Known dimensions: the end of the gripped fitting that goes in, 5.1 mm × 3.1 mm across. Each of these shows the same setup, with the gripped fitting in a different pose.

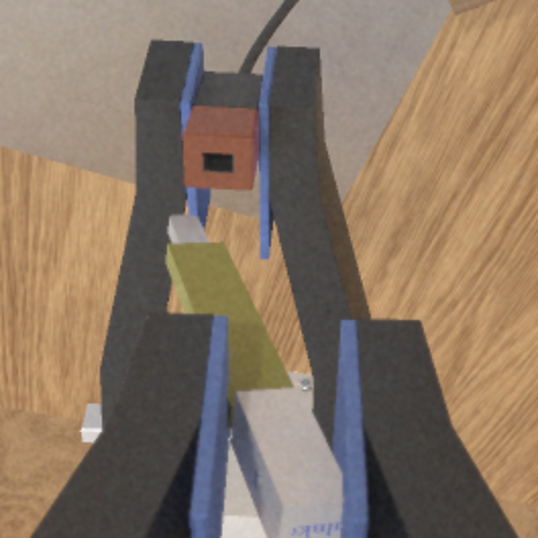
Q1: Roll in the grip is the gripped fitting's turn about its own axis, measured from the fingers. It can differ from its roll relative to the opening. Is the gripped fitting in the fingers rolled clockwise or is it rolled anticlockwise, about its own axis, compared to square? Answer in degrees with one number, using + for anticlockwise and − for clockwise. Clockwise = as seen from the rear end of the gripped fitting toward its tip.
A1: -6
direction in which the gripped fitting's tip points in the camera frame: [-0.28, -0.64, 0.72]

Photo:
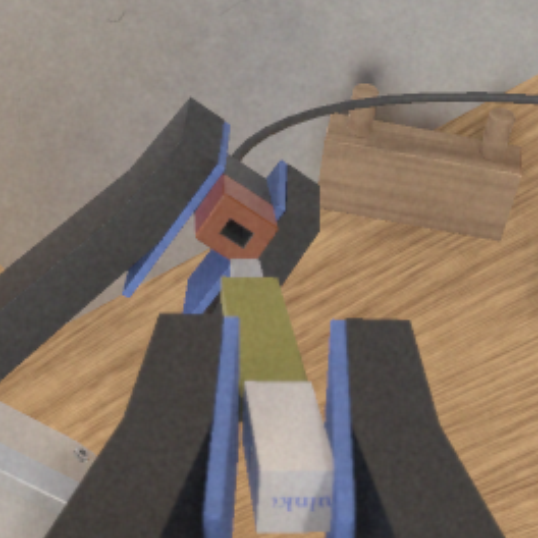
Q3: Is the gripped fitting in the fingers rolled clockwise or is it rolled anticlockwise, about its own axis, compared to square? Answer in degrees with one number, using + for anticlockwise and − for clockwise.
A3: -2
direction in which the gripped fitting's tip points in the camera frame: [-0.12, -0.51, 0.85]

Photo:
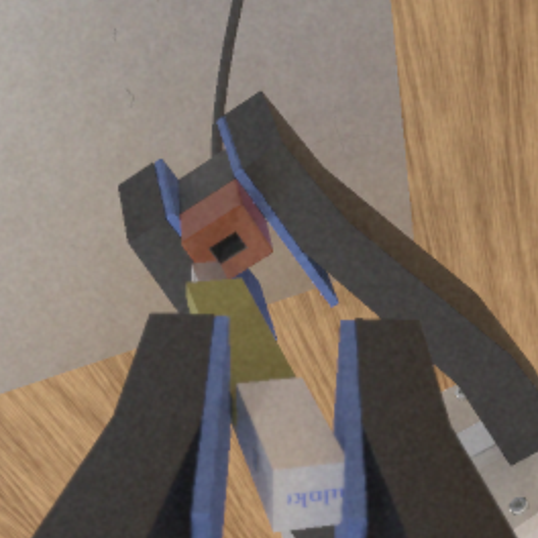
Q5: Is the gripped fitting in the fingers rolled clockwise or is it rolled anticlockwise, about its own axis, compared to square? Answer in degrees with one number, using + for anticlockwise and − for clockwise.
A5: 1
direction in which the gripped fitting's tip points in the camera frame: [-0.23, -0.49, 0.84]

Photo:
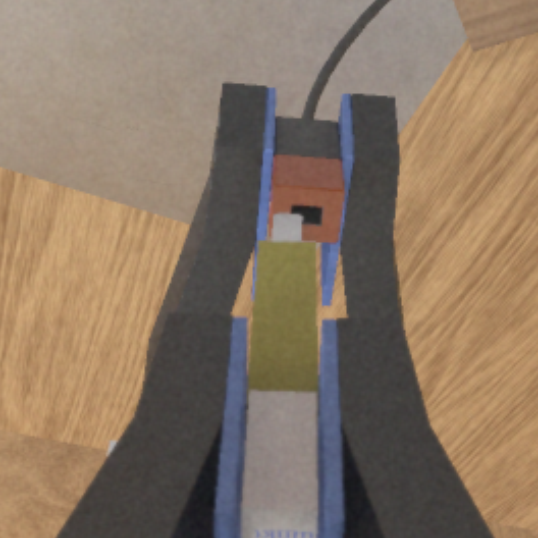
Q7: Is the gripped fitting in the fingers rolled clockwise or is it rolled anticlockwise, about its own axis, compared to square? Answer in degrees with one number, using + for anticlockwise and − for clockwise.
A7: 0
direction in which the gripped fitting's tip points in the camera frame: [0.01, -0.65, 0.76]

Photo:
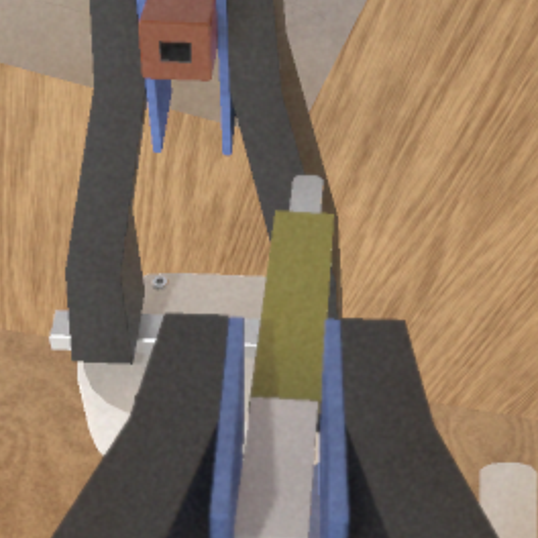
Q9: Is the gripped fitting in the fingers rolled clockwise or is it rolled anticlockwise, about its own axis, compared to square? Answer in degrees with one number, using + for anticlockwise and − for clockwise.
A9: 0
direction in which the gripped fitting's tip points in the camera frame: [0.07, -0.76, 0.65]

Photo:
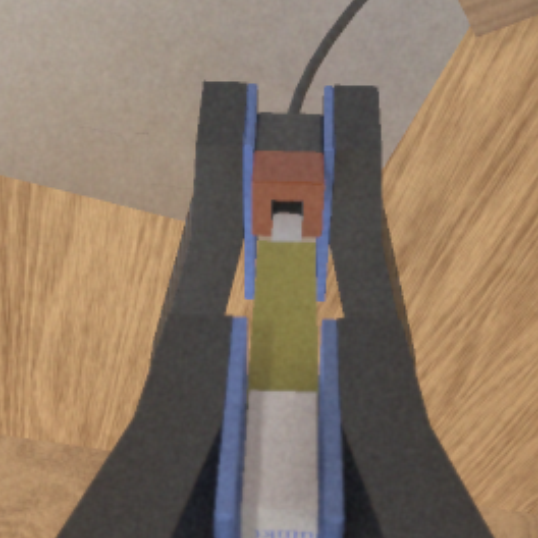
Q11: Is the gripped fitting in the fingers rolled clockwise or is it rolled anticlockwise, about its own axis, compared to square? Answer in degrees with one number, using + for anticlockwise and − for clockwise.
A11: 0
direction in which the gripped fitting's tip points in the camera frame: [0.01, -0.65, 0.76]

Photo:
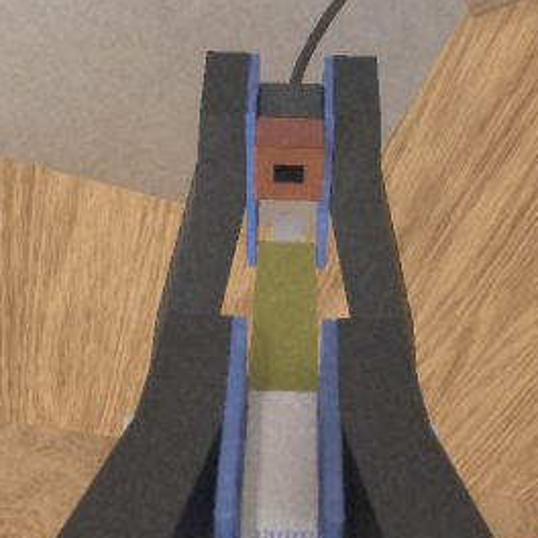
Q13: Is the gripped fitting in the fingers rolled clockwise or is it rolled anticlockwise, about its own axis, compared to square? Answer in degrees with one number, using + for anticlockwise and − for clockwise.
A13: 0
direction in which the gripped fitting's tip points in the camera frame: [0.01, -0.65, 0.76]
